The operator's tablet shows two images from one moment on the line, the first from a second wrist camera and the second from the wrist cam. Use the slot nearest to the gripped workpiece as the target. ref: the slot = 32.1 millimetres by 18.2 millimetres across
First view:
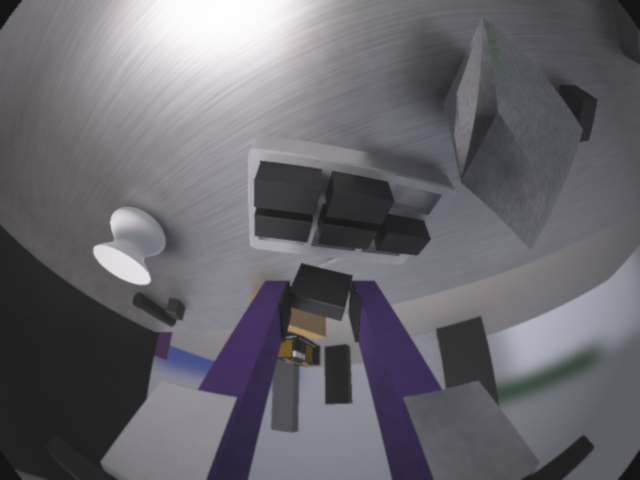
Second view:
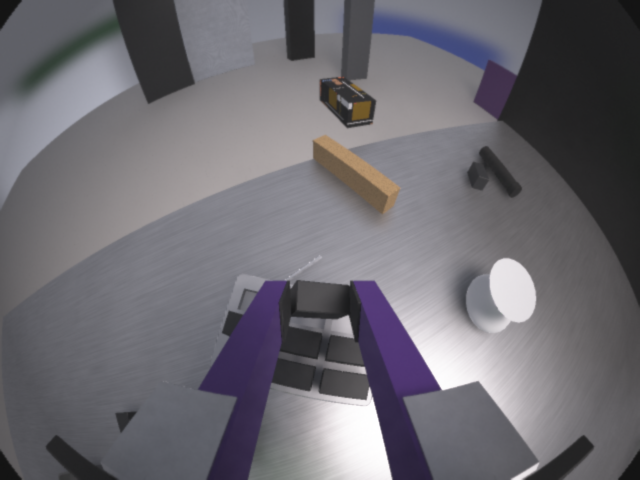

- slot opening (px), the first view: [336, 240]
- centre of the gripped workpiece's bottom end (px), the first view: [326, 276]
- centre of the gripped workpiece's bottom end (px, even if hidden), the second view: [313, 305]
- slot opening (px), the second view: [305, 313]
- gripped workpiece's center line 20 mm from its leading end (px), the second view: [323, 298]
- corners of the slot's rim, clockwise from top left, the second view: [287, 298], [328, 306], [323, 329], [281, 320]
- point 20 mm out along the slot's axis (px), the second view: [303, 306]
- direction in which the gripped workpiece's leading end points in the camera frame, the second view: [-0.28, 0.43, 0.85]
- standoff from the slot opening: 29.3 mm
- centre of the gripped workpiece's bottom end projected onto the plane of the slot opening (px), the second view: [314, 315]
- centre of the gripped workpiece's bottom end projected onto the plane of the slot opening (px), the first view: [325, 239]
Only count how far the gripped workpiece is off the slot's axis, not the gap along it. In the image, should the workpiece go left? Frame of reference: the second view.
Yes
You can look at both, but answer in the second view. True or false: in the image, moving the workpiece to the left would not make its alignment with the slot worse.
True
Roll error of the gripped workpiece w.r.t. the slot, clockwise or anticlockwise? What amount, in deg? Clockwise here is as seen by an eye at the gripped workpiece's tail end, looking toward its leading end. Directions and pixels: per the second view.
anticlockwise, 11.2°
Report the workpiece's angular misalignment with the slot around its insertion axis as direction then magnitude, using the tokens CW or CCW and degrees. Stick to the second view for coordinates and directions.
CCW 11.2
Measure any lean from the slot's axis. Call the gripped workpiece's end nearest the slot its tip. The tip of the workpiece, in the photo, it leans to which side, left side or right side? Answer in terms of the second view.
left
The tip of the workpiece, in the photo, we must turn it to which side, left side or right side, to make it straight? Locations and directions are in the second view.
right
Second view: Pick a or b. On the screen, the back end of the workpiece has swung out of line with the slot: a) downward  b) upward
a
